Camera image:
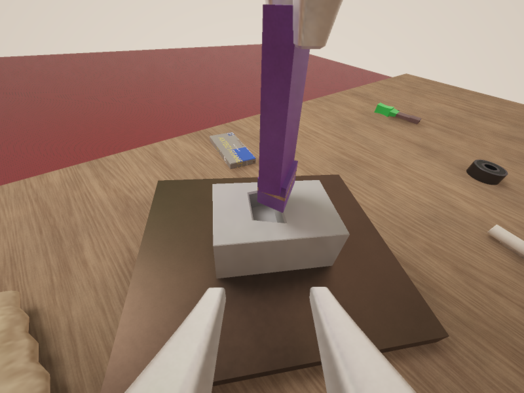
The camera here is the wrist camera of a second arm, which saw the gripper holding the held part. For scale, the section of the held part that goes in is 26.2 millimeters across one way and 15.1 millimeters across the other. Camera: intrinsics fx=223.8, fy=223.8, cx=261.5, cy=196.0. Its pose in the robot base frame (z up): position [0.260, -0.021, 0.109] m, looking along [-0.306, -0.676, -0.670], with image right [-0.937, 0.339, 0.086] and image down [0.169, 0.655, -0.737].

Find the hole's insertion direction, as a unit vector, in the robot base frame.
[0.00, 0.00, -1.00]
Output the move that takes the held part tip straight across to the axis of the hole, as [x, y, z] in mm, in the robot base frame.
[5.1, -1.1, 0.0]
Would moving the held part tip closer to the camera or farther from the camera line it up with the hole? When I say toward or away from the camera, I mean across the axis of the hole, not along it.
closer
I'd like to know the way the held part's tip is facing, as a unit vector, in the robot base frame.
[-0.05, 0.04, -1.00]
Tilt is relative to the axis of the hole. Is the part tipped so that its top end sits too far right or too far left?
left
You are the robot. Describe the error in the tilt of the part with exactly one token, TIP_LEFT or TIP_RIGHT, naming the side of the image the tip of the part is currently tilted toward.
TIP_RIGHT
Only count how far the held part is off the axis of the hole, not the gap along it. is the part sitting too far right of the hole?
yes
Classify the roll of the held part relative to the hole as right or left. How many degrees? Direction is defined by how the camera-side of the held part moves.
left, 29 degrees
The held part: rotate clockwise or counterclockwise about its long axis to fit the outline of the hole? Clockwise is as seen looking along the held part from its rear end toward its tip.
counterclockwise
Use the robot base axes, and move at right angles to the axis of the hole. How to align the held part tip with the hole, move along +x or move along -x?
+x
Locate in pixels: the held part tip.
(275, 194)
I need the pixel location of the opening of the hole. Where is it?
(265, 204)
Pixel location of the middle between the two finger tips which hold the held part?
(291, 39)
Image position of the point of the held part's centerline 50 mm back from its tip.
(284, 101)
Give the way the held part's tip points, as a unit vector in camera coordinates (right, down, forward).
[-0.03, 0.76, 0.65]
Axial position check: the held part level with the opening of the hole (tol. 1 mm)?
no
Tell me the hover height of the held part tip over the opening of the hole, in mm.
7.3 mm
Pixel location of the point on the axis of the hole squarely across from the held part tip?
(266, 195)
